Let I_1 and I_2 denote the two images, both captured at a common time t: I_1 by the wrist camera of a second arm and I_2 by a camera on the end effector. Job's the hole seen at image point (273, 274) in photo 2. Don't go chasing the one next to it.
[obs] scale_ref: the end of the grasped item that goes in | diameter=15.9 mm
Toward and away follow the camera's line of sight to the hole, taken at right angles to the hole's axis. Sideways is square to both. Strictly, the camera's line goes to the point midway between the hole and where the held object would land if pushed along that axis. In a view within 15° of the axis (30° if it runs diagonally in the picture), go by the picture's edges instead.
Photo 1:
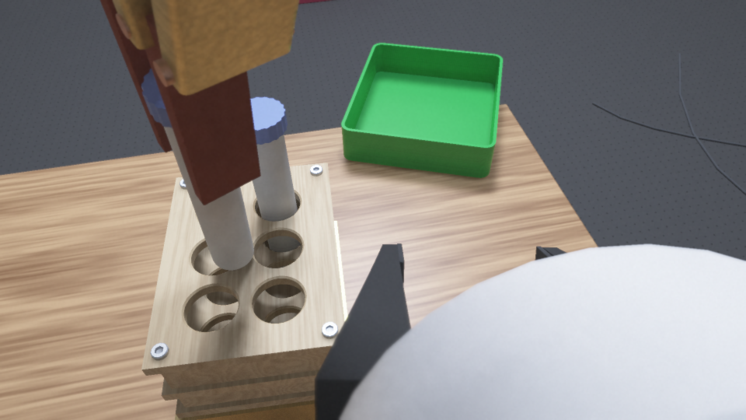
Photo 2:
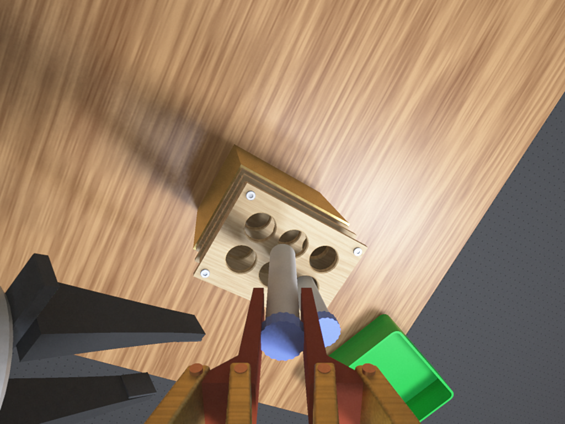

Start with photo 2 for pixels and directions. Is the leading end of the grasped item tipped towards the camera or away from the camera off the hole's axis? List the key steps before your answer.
Leading end at x=282, y=254
50 mm back along its center line: x=282, y=296
If it were straight, that would be at x=299, y=296
The difference has a component of 5.7 px towards the camera
At about 1.67 px/mm, that's 5.7 / 1.67 = 3.4 mm
Its back end leans asin(3.4 / 50) = 4° that way, so its leading end points away from the camera
Answer: Away
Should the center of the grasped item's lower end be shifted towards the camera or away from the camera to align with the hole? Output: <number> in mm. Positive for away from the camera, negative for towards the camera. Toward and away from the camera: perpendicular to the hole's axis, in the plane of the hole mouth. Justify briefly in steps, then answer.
Photo 2: leading end at x=282, y=254, hole at x=273, y=274
Photo 1: leading end at x=233, y=252, hole at x=277, y=247
Let g be the gap along the axis, d the offset away from photo 2's camera, and s the offset to the right in photo 2
s ≈ 9.7 mm
In photo 2 it looks -10.2 mm out along the axis: 0.5 g + 0.87 d - 0.03 s = -10.2
In photo 1 it looks -16.9 mm across the axis (right is positive): 0.78 d - 0.62 s = -16.9
Solving: g = 4.5 mm, d = -14.0 mm
Answer: +14.0
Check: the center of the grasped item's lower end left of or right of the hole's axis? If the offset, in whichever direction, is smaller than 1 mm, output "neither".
Right
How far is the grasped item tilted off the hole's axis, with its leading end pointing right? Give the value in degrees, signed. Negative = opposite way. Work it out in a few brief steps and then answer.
Leading end at x=282, y=254
50 mm back along its center line: x=282, y=296
If it were straight, that would be at x=299, y=296
The difference has a component of 15.5 px left
At about 1.96 px/mm, that's 15.5 / 1.96 = 7.9 mm
Its back end leans asin(7.9 / 50) = 9° that way, so its leading end points right
Answer: +9
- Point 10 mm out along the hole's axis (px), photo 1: x=274, y=231
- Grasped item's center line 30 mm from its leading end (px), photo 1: x=220, y=209
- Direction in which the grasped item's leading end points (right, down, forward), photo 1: [-0.08, 0.56, 0.83]
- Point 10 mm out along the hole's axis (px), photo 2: x=276, y=282
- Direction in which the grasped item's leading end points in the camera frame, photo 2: [0.00, -0.31, 0.95]
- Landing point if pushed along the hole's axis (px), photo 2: x=281, y=251
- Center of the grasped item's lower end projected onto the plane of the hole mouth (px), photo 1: x=235, y=260
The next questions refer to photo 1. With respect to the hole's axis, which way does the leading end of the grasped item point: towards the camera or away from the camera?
Away
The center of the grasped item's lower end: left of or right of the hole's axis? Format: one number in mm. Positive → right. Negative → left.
-17.0
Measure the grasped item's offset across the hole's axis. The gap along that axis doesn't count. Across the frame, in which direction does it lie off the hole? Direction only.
left
